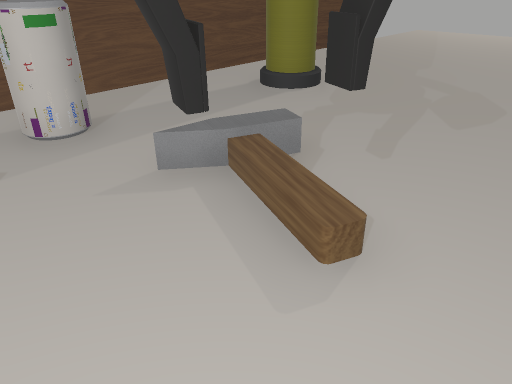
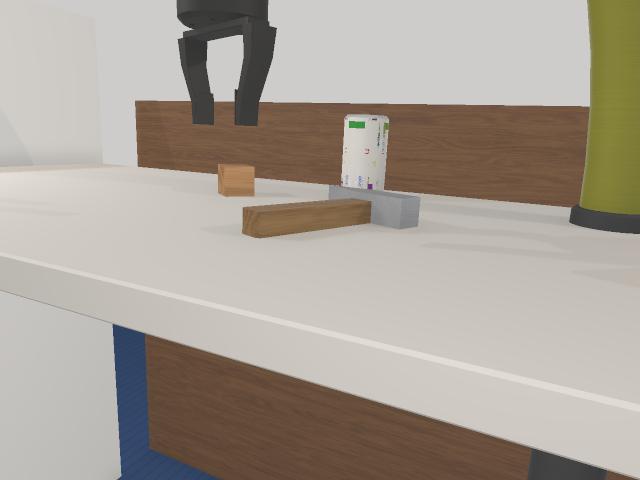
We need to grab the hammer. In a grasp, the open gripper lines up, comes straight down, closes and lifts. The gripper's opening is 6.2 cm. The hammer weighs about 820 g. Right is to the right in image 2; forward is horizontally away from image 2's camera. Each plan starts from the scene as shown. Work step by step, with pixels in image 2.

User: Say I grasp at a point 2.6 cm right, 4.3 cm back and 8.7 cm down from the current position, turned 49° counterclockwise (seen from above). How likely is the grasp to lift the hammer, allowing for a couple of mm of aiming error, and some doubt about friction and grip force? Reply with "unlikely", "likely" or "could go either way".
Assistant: Open fingertips: (207, 226) and (279, 228)
Their height above the table: 0.9 cm
Way in: clear.
The fingers overlap it by 1.5 cm from their tips.
They only catch its edge, so the first finger pushes it aside.
Answer: unlikely

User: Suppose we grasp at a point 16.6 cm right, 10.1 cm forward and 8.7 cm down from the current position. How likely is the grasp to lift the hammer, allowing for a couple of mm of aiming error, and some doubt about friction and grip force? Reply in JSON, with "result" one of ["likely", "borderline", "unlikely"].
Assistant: Open fingertips: (362, 205) and (404, 213)
Their height above the table: 0.9 cm
Way in: clear.
Between the pads: nothing. They close 0.3 cm to the side of it.
Answer: {"result": "unlikely"}

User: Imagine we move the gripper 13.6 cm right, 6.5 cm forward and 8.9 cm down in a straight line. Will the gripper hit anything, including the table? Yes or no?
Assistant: Path of the gripper's tip: (223, 125) to (359, 214)
Height above the table: 9.6 cm to 0.7 cm
After 16.5 cm, a finger hits the hammer at (390, 196).
Answer: Yes

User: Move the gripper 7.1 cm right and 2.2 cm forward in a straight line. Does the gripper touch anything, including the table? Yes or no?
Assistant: Path of the gripper's tip: (223, 125) to (301, 128)
Height above the table: 9.6 cm to 9.6 cm
Nothing is in the way.
Answer: No
